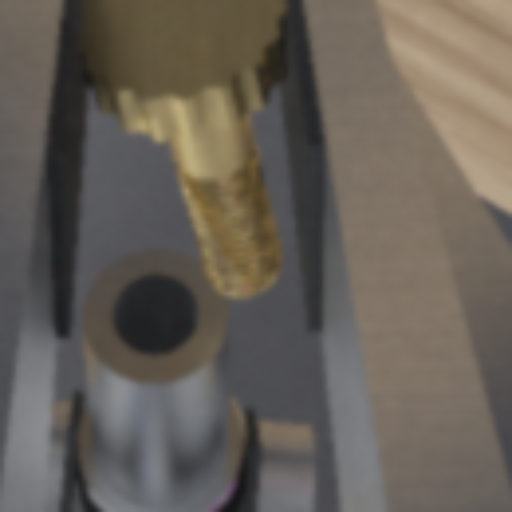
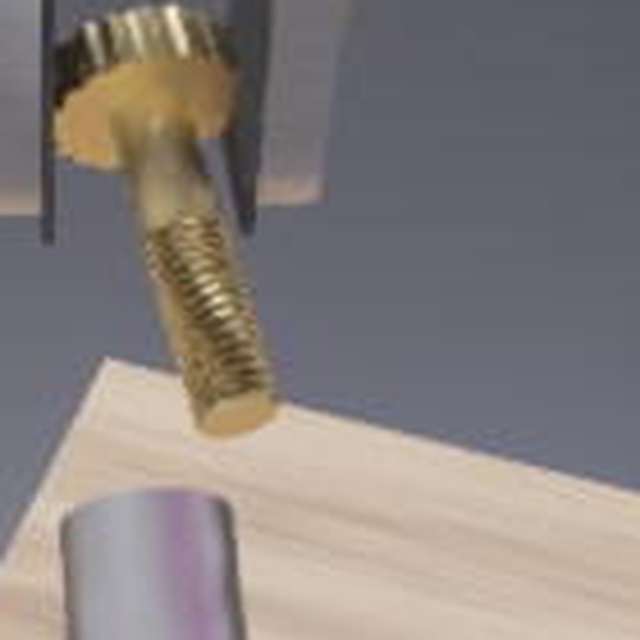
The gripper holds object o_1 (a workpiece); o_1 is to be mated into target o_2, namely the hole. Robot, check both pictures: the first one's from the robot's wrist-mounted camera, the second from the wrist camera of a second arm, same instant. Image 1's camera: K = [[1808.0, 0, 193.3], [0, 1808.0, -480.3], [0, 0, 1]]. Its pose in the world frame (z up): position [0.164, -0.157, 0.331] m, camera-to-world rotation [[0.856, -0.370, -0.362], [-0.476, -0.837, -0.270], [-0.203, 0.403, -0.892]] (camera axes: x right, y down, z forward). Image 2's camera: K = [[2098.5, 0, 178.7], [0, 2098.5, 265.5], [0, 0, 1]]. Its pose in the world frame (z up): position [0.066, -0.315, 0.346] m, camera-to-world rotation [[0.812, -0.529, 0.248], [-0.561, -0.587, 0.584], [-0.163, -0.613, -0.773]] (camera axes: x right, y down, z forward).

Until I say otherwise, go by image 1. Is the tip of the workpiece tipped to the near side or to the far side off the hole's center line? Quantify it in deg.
0.2° to the near side
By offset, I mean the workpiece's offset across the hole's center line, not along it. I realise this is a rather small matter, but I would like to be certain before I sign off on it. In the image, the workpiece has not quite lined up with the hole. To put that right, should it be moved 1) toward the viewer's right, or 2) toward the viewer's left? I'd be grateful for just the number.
2
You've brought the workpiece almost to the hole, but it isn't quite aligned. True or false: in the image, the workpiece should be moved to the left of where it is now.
True
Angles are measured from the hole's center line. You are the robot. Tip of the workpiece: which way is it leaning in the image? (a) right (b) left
a
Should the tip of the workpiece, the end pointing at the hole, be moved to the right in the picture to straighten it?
No
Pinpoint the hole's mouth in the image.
x=155, y=314
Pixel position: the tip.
x=244, y=262
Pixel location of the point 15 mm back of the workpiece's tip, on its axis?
x=212, y=138
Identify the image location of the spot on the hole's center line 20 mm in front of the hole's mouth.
x=149, y=153
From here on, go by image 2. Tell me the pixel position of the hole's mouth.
x=146, y=521
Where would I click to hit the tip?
x=239, y=419
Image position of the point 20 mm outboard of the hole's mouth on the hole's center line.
x=120, y=250
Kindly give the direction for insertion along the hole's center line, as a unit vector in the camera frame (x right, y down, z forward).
[0.10, 0.87, -0.48]
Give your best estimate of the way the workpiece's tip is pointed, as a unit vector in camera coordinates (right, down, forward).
[0.25, 0.85, -0.46]
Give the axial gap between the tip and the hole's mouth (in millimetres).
6.7
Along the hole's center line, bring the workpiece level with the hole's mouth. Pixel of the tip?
x=250, y=514
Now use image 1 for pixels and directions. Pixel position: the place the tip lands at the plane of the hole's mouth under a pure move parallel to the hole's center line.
x=243, y=313
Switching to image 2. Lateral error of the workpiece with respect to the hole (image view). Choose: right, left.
Right
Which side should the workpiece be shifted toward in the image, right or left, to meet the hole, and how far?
Left, 6.7 mm
